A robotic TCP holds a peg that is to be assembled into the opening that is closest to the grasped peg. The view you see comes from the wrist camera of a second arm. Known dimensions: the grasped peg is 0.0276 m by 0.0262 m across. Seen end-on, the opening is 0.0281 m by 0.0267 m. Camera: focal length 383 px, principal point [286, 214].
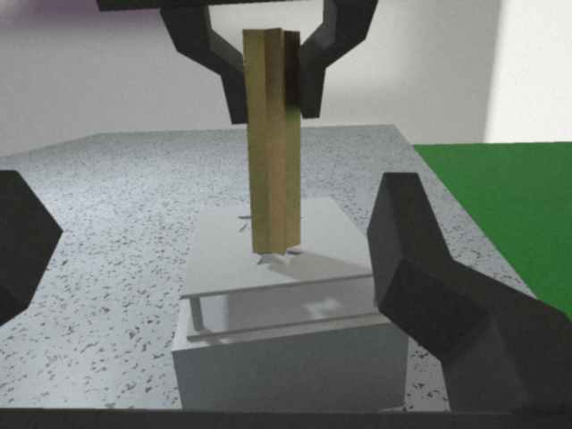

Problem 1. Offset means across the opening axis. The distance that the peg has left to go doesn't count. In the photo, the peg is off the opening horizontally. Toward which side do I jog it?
The right side
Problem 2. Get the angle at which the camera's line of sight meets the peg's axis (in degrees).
66°
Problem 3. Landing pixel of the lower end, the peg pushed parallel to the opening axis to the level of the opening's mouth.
[274, 255]
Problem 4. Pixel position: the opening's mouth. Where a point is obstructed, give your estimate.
[276, 255]
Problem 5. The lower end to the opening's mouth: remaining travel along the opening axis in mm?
5.5 mm
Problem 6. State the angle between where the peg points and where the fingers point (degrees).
24°
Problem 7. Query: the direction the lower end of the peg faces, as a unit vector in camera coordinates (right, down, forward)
[0.01, 0.94, 0.33]
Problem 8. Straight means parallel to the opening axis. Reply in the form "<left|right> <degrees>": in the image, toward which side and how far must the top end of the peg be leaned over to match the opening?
left 2
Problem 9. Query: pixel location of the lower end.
[274, 245]
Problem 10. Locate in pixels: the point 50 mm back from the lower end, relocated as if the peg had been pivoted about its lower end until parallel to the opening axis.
[267, 153]
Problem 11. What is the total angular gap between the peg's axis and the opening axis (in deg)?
2°
